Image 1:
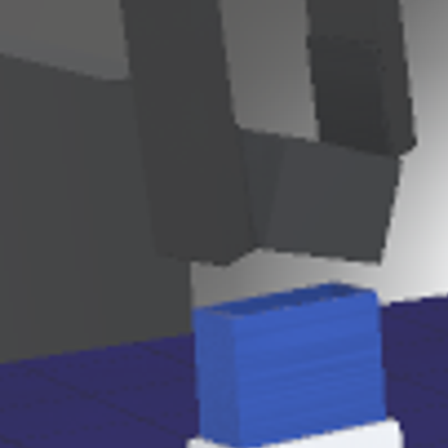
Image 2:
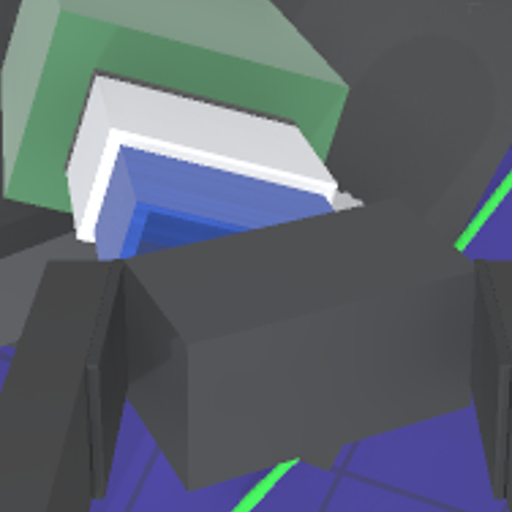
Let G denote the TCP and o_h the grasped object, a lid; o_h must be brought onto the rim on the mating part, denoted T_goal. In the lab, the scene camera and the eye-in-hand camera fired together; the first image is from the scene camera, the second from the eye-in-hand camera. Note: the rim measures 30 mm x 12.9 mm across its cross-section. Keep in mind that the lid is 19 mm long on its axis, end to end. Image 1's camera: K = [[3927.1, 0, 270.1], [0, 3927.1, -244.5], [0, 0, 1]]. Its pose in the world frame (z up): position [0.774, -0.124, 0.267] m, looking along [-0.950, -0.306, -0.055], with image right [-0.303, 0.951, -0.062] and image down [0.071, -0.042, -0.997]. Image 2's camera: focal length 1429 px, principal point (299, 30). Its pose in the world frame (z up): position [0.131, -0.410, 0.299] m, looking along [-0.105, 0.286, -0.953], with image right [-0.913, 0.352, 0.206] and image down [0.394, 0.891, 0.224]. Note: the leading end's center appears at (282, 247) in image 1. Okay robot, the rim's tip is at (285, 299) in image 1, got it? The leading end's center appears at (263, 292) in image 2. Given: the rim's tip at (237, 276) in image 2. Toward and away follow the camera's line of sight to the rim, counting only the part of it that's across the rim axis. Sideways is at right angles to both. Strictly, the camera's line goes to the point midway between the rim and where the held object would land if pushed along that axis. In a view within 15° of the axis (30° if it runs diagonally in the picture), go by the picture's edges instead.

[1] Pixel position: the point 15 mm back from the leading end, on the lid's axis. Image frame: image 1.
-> (300, 162)
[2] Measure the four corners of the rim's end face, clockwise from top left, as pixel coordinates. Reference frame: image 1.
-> (192, 308), (336, 281), (377, 290), (232, 318)
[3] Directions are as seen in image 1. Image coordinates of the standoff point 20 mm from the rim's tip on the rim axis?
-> (278, 185)
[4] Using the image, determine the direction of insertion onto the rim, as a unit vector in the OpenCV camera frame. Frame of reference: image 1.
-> [0.06, 1.00, 0.05]
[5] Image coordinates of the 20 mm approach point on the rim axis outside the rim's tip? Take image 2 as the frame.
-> (267, 346)
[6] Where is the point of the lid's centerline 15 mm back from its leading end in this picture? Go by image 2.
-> (322, 359)
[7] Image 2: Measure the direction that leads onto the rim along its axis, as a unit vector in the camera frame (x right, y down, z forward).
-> [-0.21, -0.22, 0.95]
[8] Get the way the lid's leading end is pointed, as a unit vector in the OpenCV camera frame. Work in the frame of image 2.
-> [-0.45, -0.34, 0.83]
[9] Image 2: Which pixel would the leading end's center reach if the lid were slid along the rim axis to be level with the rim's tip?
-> (251, 264)
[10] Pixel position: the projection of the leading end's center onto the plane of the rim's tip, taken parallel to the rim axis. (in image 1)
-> (285, 296)
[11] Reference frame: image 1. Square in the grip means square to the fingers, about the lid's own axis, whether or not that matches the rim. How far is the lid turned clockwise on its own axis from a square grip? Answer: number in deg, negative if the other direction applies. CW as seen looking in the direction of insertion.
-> 1.6
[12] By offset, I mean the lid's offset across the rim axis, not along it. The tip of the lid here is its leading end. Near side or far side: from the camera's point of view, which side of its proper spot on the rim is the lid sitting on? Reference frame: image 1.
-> Far side
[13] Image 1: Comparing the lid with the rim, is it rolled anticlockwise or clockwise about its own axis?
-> anticlockwise
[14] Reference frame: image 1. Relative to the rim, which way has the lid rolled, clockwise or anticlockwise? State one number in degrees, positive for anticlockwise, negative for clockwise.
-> 19.5
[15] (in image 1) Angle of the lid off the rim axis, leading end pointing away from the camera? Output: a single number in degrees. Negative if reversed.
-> -6.7
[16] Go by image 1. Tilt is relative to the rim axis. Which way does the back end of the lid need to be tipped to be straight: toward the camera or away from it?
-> The back end needs to be tipped toward the camera.
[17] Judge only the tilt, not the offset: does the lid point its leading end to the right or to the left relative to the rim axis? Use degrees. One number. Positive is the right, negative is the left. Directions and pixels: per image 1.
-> -15.7
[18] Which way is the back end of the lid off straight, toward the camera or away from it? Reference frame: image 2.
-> Away from the camera, by 13.2°.
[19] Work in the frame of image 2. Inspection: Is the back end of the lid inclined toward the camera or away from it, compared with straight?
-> The back end is inclined 13.2° away from the camera.
